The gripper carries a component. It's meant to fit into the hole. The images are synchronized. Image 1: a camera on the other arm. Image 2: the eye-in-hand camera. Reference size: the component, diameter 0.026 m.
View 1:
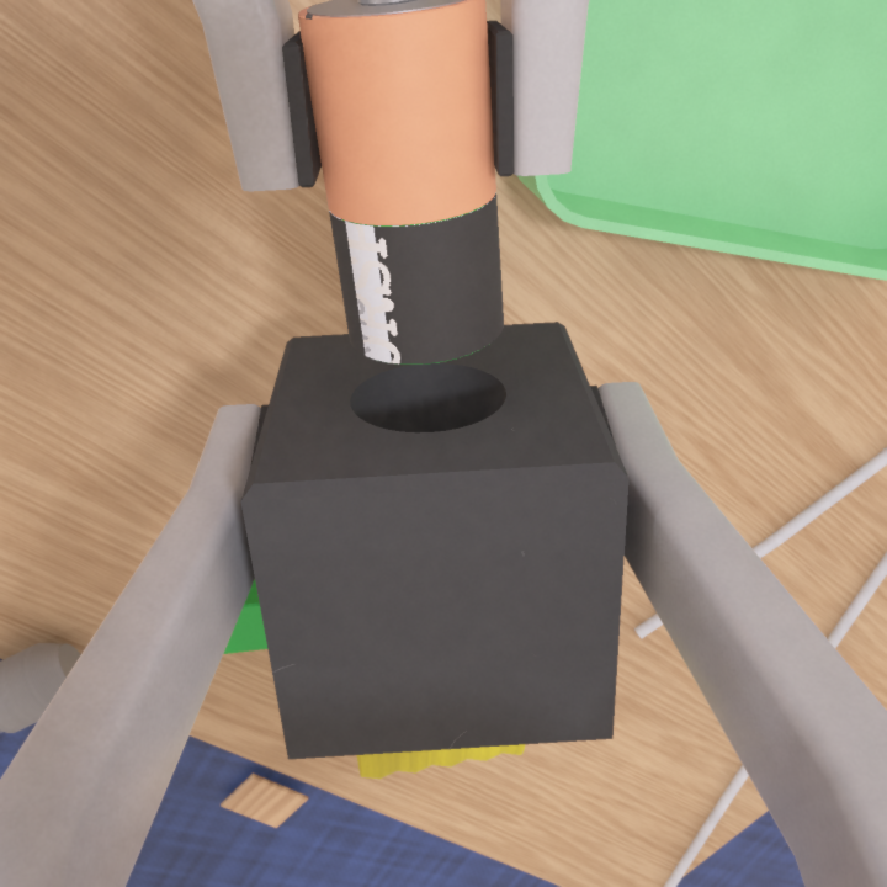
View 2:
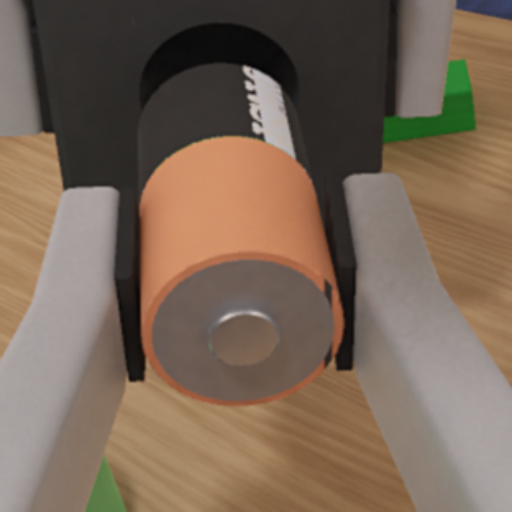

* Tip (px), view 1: (426,329)
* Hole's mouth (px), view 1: (428,395)
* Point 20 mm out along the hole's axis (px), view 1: (421,285)
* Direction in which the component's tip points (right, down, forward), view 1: [0.09, 0.84, 0.54]
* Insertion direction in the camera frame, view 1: [0.05, 0.87, 0.49]
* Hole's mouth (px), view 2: (219,94)
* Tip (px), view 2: (218,134)
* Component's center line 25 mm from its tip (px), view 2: (229,222)
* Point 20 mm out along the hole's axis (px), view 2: (222,162)
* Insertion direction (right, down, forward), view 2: [-0.05, -0.63, 0.77]
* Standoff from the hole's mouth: 12.2 mm
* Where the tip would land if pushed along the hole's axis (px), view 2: (217,94)
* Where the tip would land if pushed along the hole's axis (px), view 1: (430,395)
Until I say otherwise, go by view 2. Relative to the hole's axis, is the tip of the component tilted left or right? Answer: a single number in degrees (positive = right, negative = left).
-2
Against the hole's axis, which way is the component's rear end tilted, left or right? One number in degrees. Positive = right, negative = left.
+2
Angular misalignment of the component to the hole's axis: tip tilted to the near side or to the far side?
Far side
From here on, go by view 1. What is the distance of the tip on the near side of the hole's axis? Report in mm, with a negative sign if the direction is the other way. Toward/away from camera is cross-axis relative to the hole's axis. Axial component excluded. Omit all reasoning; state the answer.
0.0
